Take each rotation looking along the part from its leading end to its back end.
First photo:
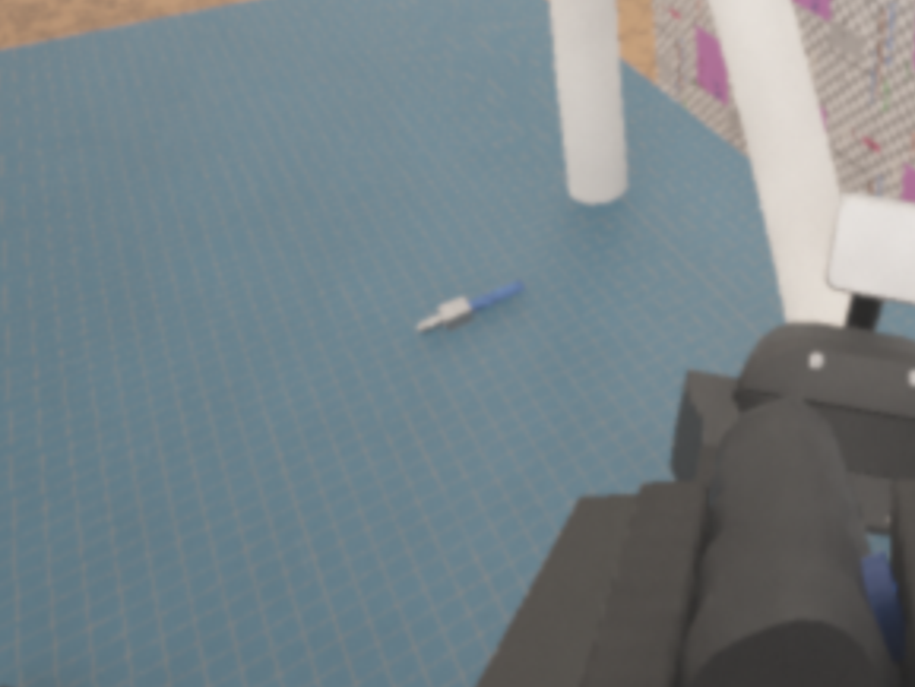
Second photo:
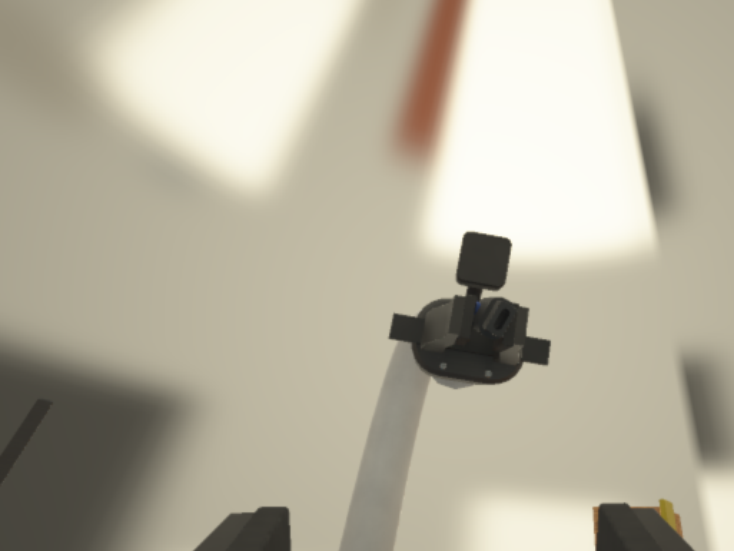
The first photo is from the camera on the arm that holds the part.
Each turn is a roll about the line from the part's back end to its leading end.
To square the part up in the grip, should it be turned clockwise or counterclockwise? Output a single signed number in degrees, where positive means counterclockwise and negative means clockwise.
+20
